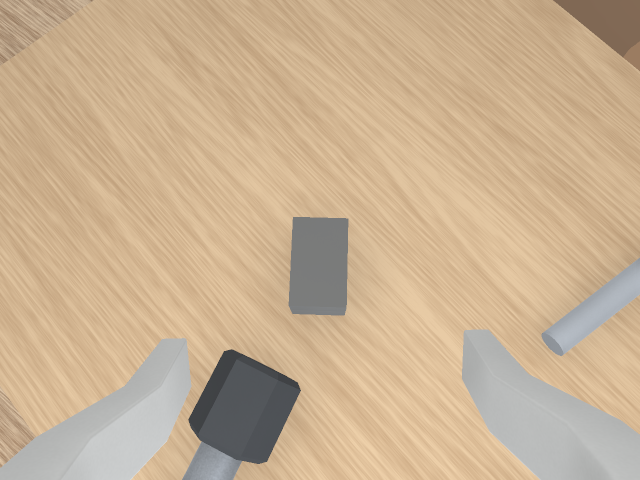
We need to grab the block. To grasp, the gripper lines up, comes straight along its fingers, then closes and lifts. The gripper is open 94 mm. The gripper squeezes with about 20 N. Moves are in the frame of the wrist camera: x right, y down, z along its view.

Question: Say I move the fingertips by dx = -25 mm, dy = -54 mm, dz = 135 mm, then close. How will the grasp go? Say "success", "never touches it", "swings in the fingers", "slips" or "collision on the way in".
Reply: success

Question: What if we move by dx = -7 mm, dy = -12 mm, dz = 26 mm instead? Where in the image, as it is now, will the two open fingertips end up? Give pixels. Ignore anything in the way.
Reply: (187, 317) and (426, 310)

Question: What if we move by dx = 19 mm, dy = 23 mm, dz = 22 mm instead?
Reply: (251, 409) and (495, 402)
